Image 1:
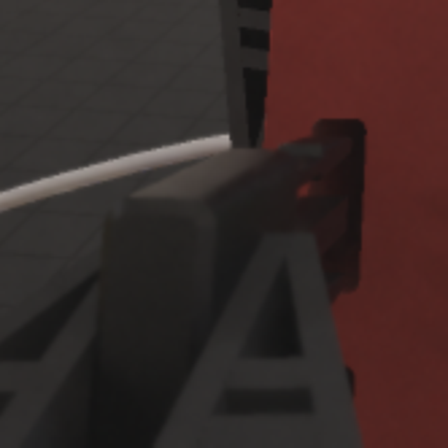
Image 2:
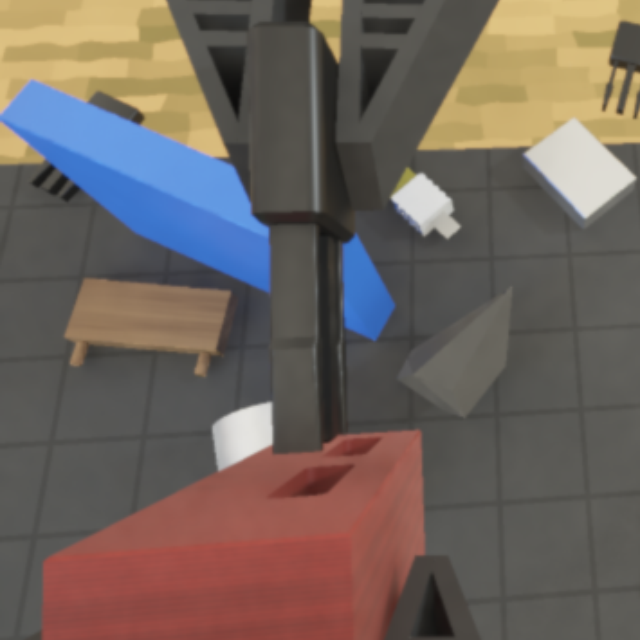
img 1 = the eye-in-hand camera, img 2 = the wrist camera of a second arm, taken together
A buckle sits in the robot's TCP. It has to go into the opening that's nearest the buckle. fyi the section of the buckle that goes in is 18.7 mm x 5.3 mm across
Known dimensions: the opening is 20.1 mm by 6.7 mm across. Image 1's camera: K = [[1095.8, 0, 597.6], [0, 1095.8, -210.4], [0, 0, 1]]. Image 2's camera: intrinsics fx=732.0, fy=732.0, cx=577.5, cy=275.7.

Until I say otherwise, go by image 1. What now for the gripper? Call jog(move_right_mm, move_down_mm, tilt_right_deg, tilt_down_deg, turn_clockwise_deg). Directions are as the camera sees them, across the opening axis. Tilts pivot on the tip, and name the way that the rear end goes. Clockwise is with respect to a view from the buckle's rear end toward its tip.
jog(0.0, 0.2, 0, 0, 0)
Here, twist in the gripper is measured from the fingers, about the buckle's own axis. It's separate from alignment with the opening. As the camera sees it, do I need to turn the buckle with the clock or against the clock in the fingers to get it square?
against
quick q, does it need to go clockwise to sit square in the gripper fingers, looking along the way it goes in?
no
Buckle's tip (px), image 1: (325, 211)
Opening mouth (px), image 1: (335, 205)
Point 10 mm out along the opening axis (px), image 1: (312, 225)
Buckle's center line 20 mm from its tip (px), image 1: (271, 258)
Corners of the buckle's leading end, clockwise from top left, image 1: (306, 135), (352, 136), (344, 289), (298, 288)
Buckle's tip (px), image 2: (313, 442)
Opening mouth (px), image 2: (315, 479)
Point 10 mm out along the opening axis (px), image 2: (313, 398)
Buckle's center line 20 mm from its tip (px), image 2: (310, 281)
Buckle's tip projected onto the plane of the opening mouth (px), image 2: (314, 480)
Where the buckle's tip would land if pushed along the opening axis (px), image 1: (335, 203)
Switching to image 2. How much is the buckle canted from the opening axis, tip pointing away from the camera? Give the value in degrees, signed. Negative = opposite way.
0
